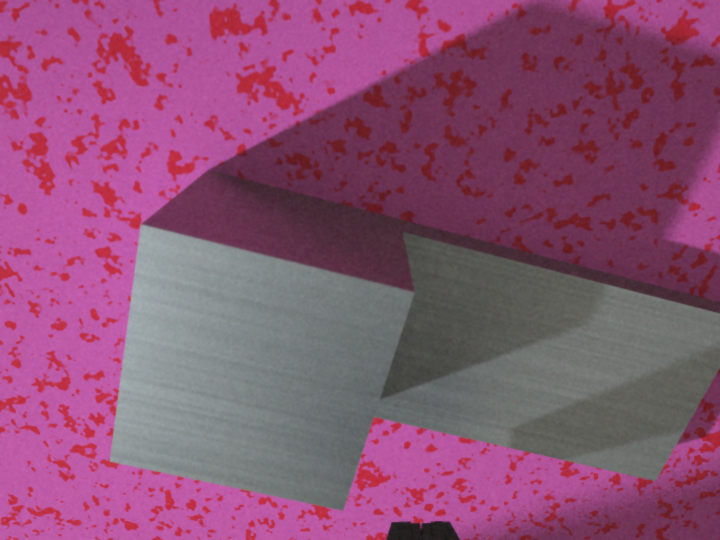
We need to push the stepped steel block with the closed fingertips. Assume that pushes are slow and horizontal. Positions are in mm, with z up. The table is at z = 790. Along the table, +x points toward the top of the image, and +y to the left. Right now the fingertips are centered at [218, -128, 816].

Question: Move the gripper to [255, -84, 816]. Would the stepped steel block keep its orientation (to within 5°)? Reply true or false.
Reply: false
